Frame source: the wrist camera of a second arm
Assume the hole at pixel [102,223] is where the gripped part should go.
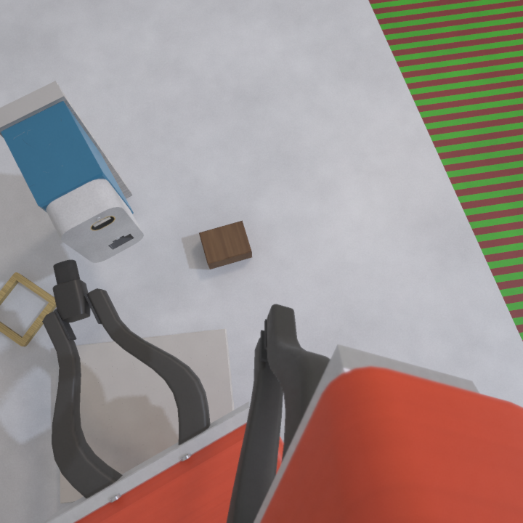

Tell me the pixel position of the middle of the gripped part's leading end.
(64, 263)
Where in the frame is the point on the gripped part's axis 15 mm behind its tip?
(70, 291)
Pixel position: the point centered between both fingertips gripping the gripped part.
(73, 302)
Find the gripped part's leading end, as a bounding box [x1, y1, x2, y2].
[53, 259, 76, 267]
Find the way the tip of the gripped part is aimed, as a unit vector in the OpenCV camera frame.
[-0.31, -0.91, 0.27]
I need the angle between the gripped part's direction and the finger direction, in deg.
12
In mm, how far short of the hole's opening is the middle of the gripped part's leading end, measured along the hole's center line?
2.5 mm
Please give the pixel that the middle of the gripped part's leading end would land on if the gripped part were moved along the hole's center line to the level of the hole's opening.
(62, 259)
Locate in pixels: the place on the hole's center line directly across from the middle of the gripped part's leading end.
(105, 227)
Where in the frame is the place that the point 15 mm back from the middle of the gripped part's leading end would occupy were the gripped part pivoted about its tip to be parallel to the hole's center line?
(77, 289)
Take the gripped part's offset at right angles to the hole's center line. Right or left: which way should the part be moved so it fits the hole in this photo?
right
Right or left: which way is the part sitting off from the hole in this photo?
left
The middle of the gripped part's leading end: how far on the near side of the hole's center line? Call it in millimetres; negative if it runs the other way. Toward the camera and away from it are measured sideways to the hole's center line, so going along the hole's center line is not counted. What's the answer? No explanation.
-19.0
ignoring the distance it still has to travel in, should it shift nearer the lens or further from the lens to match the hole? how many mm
nearer the lens, 19.0 mm
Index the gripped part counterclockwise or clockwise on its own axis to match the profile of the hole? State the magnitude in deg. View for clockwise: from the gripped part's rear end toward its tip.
0°
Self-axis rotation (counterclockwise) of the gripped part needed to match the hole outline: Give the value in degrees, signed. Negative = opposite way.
0
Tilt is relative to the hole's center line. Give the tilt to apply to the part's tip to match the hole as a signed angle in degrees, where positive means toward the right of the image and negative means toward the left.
-13°
